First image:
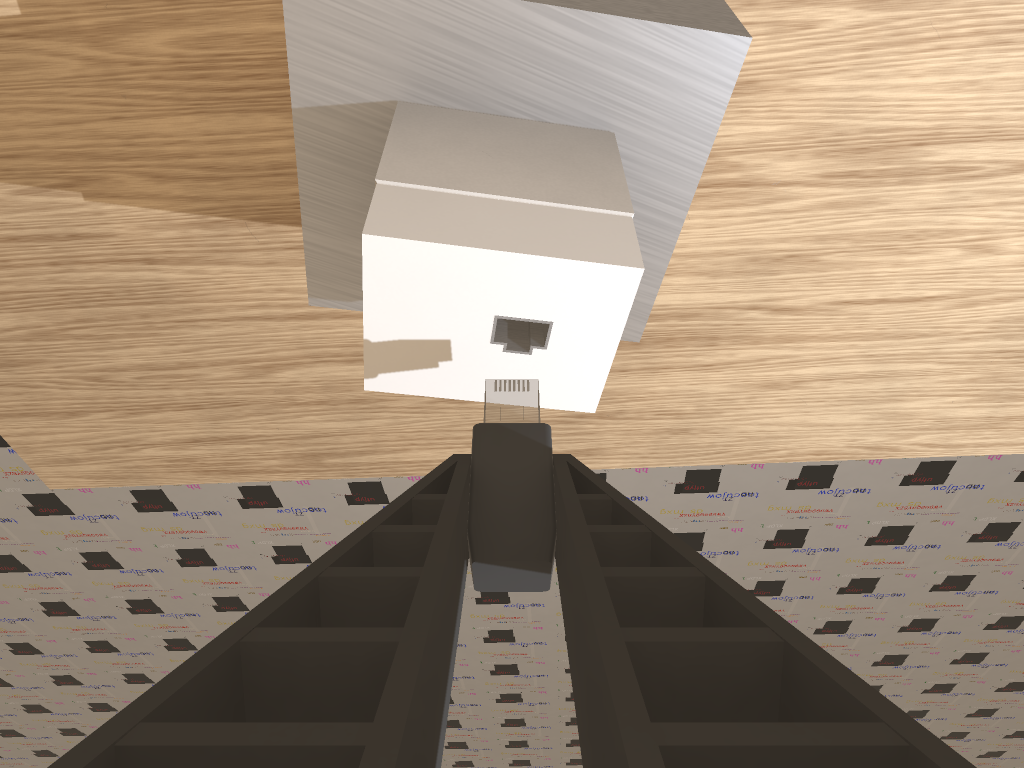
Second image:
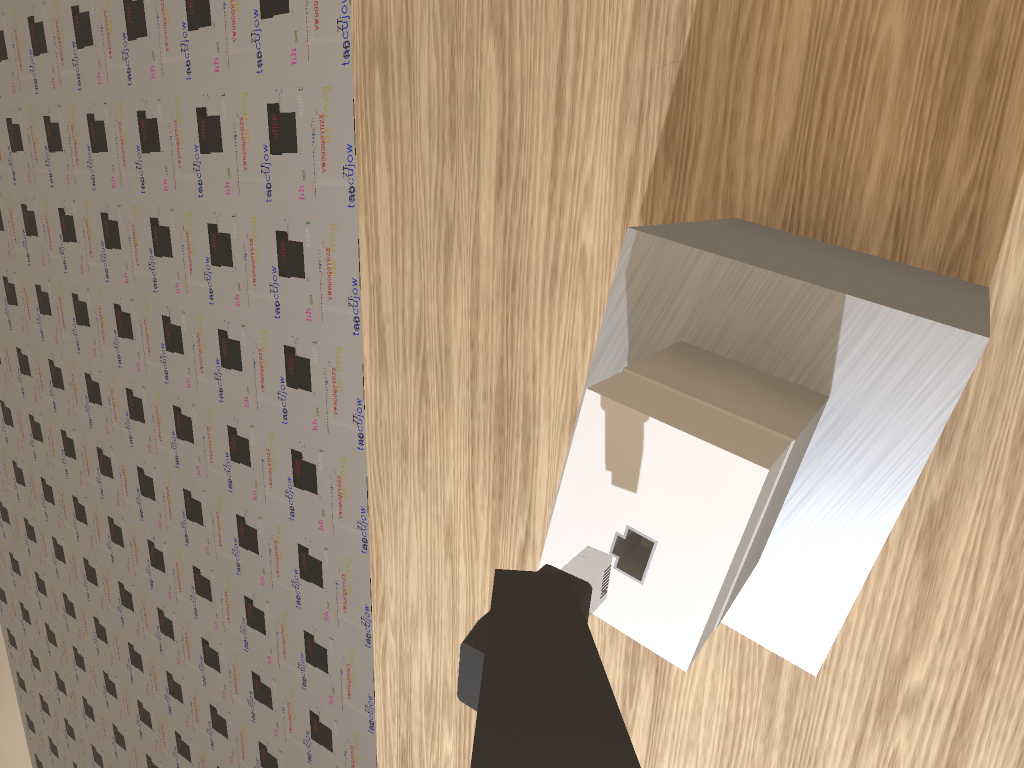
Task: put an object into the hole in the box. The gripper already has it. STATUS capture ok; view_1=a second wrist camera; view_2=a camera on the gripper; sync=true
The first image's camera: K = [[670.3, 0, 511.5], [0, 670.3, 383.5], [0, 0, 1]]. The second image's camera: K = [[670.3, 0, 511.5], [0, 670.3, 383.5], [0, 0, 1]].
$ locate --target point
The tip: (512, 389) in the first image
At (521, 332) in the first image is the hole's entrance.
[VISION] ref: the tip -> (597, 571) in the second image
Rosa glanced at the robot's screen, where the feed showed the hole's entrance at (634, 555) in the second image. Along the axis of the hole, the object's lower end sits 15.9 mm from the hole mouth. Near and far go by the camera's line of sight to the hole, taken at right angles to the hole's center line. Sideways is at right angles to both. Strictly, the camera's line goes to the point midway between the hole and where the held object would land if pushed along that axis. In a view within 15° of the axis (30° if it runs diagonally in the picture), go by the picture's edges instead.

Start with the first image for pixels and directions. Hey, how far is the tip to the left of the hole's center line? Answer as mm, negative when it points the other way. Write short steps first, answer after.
Tip at (512, 389), hole at (521, 332)
Gap along the axis ≈ 15.9 mm
Pushed straight in, it lands at (512, 341)
Its miss has a component of 9.4 px to the left
Scale that way ≈ 4.23 px/mm
Offset = 9.4 / 4.23 = 2.2 mm
Final answer: 2.2
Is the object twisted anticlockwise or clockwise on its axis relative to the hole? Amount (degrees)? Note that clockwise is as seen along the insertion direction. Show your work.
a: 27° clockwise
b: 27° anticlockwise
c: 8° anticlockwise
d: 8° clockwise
Across its tip, its midline runs from (485, 389) to (538, 389)
Matched to the hole, that would run from (485, 386) to (537, 391)
So it's rolled about 8° anticlockwise
Final answer: c
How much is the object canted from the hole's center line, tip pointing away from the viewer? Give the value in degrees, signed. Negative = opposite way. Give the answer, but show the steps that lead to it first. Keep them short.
Tip at (512, 389)
30 mm back along its center line: (512, 501)
If it were straight, that would be at (512, 501)
The difference has a component of 0.0 px away from the viewer
At about 3.09 px/mm, that's 0.0 / 3.09 = 0.0 mm
Its tail end leans asin(0.0 / 30) = 0° that way
Final answer: 0
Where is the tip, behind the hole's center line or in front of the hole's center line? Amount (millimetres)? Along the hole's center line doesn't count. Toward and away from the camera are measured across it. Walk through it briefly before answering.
The first image: tip at (512, 389), hole at (521, 332)
The second image: tip at (597, 571), hole at (634, 555)
Let g be the gap along the axis, d the offset away from the first image's camera, and s the offset to the right in the first image
s ≈ -2.2 mm
In the first image it looks 12.4 mm out along the axis: 0.65 g + 0.76 d + 0.01 s = 12.4
In the second image it looks -3.4 mm across the axis (right is positive): -0.87 d + 0.49 s = -3.4
Solving: g = 16.0 mm, d = 2.7 mm
Final answer: Behind, 2.7 mm
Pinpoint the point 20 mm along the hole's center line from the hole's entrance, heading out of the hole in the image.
(522, 393)
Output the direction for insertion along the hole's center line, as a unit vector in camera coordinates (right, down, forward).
[0.00, -0.71, 0.71]
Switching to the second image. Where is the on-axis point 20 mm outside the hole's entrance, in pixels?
(598, 592)
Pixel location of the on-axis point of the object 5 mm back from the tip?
(587, 581)
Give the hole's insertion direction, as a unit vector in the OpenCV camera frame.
[0.56, -0.22, 0.79]
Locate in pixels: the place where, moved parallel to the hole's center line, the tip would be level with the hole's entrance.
(626, 543)
